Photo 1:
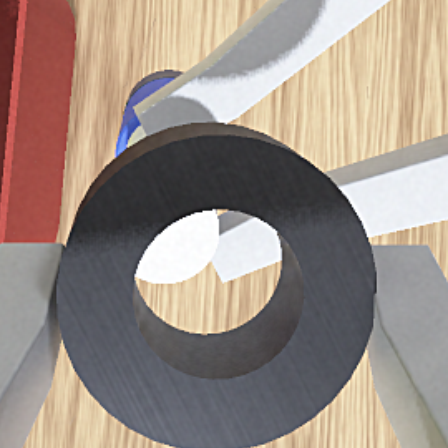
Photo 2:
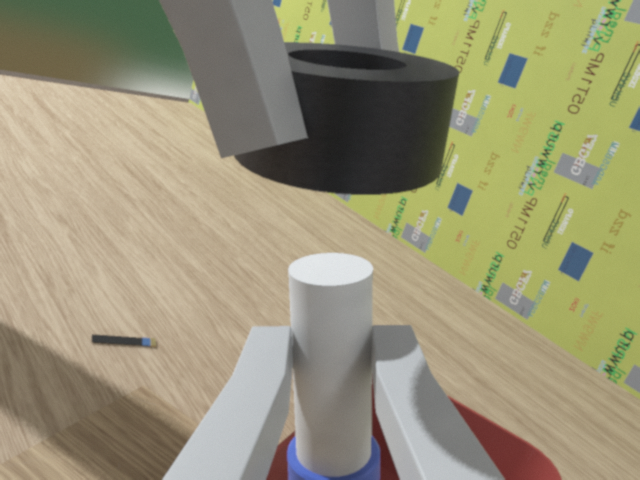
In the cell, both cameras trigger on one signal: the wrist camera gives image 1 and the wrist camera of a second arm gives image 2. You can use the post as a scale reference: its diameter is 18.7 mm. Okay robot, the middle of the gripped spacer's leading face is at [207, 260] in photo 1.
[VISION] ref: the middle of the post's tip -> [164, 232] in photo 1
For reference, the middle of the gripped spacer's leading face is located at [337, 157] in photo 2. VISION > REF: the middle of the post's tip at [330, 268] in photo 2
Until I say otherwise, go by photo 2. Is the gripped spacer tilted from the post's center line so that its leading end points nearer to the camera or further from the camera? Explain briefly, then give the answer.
If it were straight, the gripped spacer would be seen about 79° from end-on
It's seen about 73° from end-on
Its rear end leans 79 - 73 = 6° nearer to the camera, so its leading end points further from the camera
Final answer: Further

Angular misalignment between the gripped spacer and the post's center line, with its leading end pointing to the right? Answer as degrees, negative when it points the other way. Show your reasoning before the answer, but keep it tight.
Leading end at [337, 157]
10 mm back along its center line: [342, 105]
If it were straight, that would be at [336, 104]
The difference has a component of 5.8 px to the right
At about 5.38 px/mm, that's 5.8 / 5.38 = 1.1 mm
Its rear end leans asin(1.1 / 10) = 6° that way, so its leading end points to the left
Final answer: -6

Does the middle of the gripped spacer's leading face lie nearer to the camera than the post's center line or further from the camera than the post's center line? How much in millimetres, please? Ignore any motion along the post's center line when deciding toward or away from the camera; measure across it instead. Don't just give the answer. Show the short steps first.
Photo 2: leading end at [337, 157], post at [330, 268]
Photo 1: leading end at [207, 260], post at [164, 232]
Let g be the gap along the axis, d the offset away from photo 2's camera, and s the offset to the right in photo 2
s ≈ 1.7 mm
In photo 2 it looks 21.3 mm out along the axis: 0.92 g + 0.38 d = 21.3
In photo 1 it looks 6.3 mm across the axis (right is positive): -0.88 d - 0.48 s = 6.3
Solving: g = 26.5 mm, d = -8.1 mm
Final answer: Nearer, 8.1 mm
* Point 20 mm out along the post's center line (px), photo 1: [162, 277]
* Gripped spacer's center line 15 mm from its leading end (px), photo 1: [216, 288]
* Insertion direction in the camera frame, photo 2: [0.02, 0.94, 0.34]
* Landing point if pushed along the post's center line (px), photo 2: [338, 282]
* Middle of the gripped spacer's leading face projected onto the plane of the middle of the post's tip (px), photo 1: [203, 203]

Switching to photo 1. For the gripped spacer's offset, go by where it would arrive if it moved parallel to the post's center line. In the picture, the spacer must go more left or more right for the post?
More left

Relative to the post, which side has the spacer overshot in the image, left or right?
Right

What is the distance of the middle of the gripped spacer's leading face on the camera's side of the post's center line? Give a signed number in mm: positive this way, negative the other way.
5.0

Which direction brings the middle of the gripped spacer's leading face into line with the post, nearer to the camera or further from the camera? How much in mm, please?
Further, 5.0 mm
